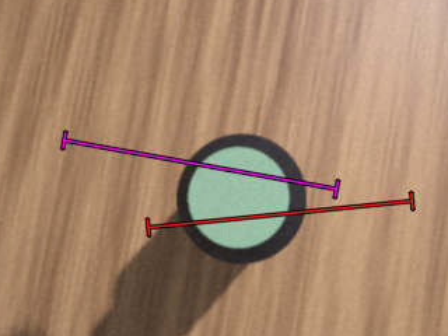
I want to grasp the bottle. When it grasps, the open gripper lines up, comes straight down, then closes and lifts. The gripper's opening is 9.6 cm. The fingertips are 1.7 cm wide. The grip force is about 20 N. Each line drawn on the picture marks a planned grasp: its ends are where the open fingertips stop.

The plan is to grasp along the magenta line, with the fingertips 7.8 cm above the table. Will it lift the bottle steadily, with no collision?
Yes
